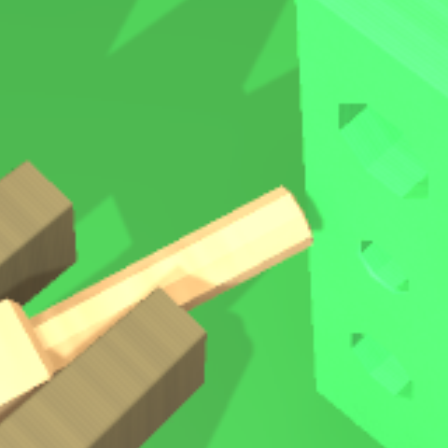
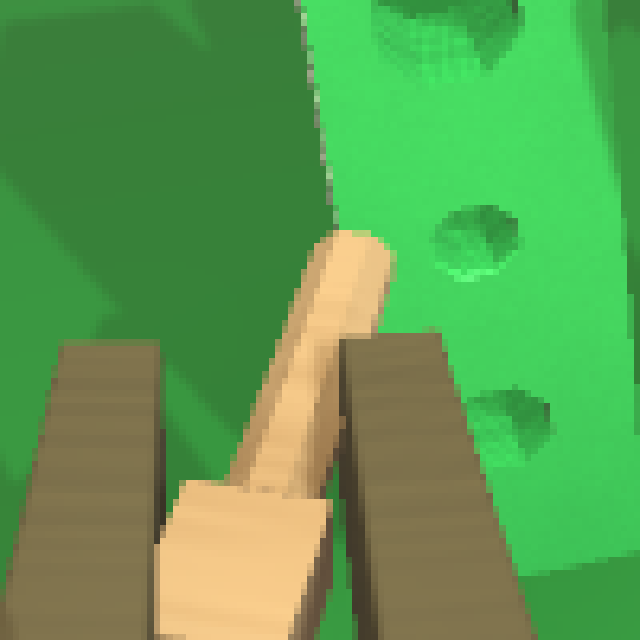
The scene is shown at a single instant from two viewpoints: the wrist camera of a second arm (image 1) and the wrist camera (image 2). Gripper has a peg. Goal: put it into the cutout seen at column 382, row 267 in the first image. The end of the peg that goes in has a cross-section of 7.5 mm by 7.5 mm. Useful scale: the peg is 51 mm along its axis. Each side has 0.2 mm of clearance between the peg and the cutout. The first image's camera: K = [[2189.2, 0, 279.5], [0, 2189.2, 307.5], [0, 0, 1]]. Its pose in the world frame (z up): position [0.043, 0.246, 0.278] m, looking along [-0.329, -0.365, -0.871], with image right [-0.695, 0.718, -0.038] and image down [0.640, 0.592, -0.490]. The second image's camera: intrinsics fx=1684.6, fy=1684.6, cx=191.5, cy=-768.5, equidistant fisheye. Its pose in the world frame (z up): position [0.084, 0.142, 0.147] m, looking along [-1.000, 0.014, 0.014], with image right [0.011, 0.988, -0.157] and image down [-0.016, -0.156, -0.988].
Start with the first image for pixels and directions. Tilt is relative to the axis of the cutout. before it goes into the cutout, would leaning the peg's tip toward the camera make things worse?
yes
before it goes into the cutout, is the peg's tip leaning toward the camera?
yes
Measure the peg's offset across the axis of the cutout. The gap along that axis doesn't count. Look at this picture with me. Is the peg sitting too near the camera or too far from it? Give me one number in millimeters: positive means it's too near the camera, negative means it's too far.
-2.5 mm
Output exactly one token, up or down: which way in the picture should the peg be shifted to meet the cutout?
down
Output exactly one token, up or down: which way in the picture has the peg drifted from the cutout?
up
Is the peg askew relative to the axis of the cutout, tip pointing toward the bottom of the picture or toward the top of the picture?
Down
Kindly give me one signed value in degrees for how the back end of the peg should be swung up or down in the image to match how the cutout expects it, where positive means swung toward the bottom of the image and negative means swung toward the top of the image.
+14°
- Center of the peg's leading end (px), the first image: (298, 214)
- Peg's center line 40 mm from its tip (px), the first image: (6, 369)
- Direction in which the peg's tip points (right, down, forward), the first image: [0.87, -0.47, 0.13]
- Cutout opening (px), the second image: (475, 242)
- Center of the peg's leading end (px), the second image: (354, 259)
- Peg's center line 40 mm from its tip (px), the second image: (247, 570)
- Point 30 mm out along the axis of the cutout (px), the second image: (534, 429)
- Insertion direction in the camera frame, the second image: [-0.01, 0.02, 1.00]
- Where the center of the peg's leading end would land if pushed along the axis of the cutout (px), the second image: (352, 245)
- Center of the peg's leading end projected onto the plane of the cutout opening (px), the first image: (312, 202)
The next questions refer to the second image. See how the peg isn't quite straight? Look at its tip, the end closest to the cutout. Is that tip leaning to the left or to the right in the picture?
Right
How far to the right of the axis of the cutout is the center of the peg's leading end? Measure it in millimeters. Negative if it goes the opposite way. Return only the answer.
-11.5
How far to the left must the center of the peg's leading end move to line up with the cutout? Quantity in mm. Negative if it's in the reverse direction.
-11.5
